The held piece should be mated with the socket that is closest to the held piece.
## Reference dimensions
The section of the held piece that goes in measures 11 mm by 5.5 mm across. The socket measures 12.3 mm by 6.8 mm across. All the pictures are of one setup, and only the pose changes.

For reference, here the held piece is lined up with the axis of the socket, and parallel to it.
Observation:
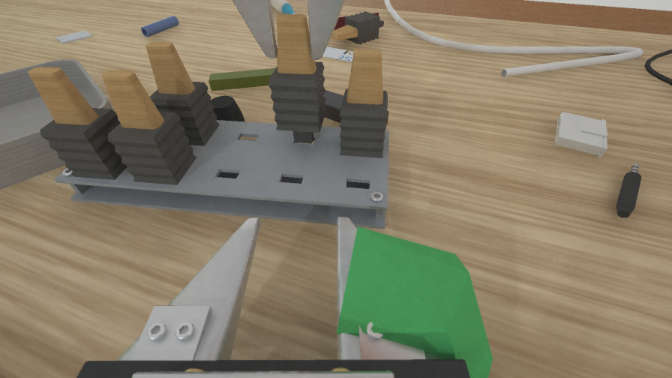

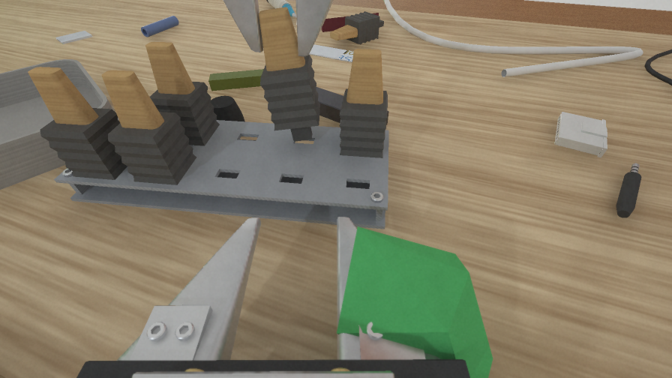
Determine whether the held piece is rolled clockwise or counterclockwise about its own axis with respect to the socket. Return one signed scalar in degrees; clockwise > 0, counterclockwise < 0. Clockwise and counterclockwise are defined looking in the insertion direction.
-8
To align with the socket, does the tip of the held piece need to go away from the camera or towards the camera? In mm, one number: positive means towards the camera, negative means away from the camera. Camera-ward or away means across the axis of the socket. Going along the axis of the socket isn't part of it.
-1.7
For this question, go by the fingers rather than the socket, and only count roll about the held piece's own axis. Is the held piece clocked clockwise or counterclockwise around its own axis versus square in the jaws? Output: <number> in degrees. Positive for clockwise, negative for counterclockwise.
-8
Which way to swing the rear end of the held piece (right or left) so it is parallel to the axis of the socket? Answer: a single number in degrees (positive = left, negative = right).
-6
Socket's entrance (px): (304,140)

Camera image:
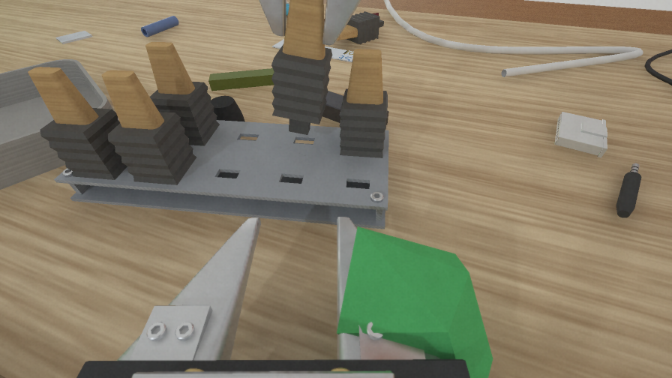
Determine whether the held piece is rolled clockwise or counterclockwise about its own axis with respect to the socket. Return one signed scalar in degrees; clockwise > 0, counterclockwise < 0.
1
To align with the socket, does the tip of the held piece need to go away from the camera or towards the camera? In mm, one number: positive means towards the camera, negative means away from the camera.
-6.8
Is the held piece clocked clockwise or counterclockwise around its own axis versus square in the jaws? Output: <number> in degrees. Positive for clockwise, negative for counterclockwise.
0
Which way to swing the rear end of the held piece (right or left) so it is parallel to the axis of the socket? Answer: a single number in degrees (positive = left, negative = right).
8
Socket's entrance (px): (304,140)

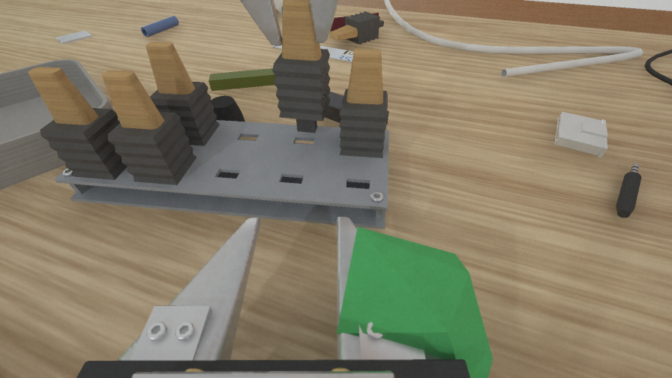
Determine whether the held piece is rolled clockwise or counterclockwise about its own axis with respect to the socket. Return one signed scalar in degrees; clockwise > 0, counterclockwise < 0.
2
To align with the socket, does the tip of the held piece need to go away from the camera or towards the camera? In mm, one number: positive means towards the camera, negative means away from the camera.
2.5
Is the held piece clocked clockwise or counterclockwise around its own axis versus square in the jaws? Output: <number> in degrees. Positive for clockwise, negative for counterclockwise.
0
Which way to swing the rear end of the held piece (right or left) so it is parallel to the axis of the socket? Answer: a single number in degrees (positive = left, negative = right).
1
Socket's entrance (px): (304,140)

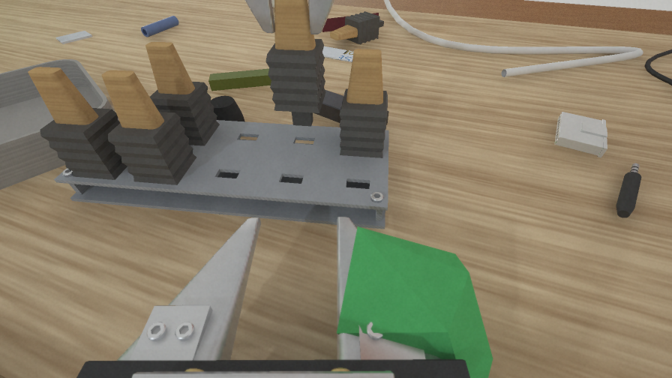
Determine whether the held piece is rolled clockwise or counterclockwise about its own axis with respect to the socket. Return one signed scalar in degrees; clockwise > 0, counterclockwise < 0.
0
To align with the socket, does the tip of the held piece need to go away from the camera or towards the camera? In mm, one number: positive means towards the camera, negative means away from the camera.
1.9
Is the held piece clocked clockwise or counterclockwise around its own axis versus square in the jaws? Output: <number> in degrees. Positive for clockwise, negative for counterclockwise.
0
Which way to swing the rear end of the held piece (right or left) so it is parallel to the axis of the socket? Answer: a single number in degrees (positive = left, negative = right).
0
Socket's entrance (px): (304,140)

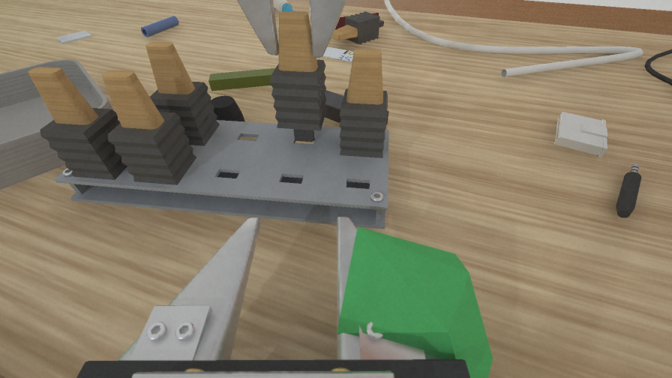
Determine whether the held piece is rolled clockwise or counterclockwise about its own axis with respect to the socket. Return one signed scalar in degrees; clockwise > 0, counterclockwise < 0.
0
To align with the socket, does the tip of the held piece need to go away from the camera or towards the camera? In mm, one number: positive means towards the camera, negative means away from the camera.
0.2
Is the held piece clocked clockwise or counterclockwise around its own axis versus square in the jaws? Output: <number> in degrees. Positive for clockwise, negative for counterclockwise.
-1
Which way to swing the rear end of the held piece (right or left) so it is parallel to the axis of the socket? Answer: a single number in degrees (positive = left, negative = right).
1
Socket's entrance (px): (304,140)

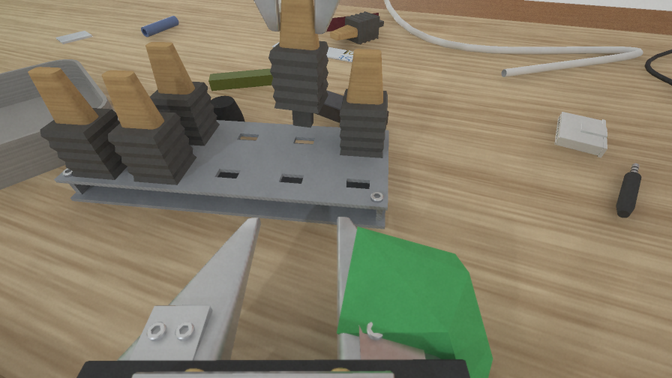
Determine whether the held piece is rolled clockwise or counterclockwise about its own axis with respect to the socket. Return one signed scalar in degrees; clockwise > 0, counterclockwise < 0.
4
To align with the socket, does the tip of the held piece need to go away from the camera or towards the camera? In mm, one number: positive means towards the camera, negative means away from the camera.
1.6
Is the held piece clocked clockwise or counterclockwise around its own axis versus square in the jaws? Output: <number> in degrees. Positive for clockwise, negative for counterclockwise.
4
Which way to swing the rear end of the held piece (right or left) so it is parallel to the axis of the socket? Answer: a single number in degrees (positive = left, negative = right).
3
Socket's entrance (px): (304,140)

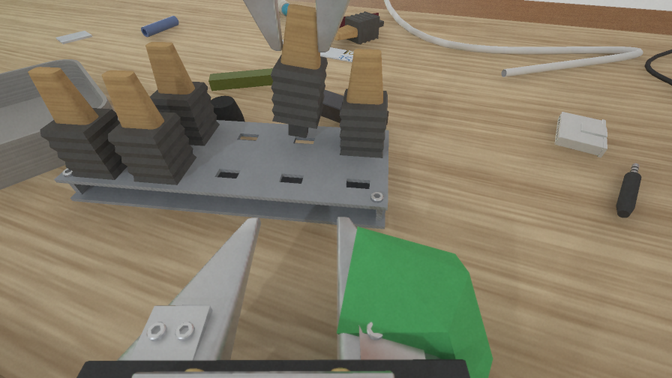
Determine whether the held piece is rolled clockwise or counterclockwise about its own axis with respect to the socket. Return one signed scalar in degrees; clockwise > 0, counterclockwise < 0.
0
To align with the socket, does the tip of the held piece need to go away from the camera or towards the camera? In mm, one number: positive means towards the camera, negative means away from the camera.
0.9
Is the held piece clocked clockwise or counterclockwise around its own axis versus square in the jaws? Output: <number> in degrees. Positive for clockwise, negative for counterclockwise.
0
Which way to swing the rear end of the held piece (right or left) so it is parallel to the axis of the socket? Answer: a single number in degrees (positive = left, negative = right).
7
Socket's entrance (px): (304,140)
